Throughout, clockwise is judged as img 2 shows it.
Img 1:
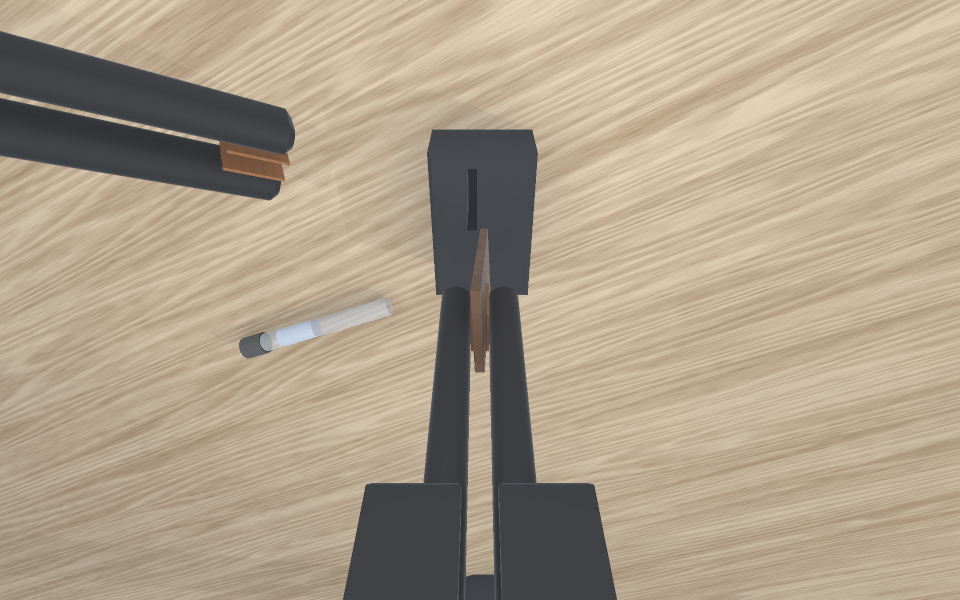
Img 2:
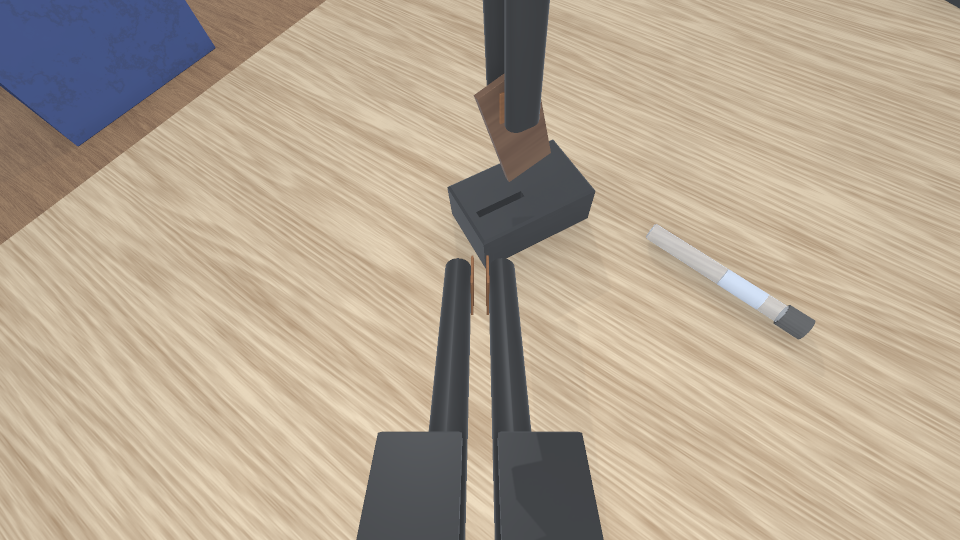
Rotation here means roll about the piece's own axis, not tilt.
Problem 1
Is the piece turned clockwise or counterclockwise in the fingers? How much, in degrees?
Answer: Counterclockwise, 3°
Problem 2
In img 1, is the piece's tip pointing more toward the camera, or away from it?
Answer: Away
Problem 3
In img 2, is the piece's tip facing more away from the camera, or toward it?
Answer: Away
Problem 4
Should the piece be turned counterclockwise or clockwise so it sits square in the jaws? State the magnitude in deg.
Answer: Clockwise, 3°
